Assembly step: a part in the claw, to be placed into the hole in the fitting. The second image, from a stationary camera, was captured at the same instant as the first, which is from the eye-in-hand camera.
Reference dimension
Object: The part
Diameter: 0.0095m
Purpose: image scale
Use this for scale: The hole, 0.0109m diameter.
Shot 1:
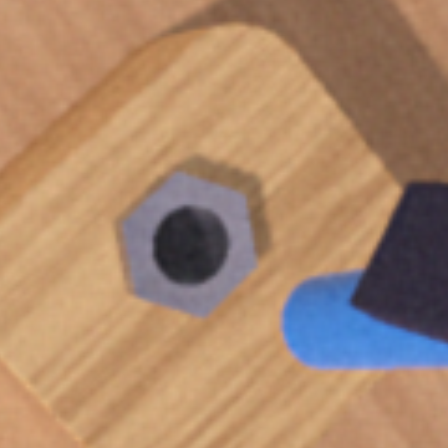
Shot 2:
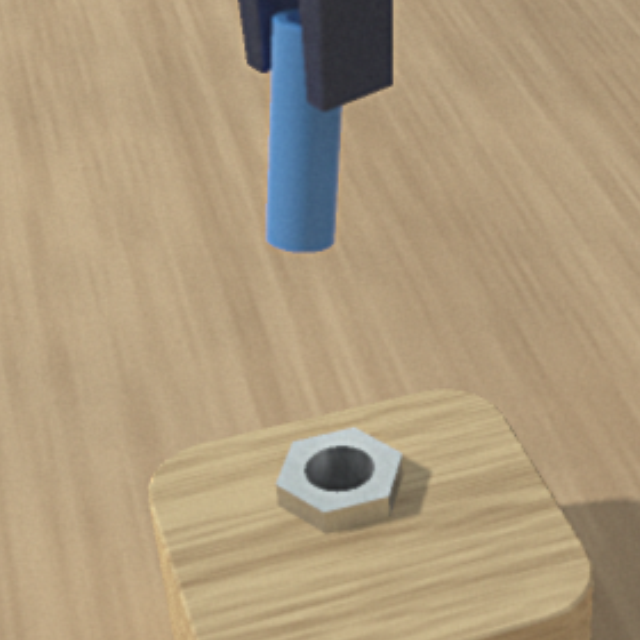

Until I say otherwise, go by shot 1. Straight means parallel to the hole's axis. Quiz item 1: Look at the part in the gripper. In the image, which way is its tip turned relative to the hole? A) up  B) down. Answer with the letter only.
B

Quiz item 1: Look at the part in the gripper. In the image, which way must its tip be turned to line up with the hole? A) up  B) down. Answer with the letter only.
A
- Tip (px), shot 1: (324, 322)
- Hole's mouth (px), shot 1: (191, 245)
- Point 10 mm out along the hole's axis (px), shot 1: (217, 253)
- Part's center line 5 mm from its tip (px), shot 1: (348, 320)
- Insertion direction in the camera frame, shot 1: [-0.23, 0.01, 0.97]
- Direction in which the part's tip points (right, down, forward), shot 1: [-0.27, 0.20, 0.94]
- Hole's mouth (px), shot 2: (339, 468)
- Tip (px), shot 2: (300, 238)
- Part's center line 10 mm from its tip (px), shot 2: (303, 170)
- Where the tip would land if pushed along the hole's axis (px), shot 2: (322, 478)
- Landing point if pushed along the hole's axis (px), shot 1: (180, 269)
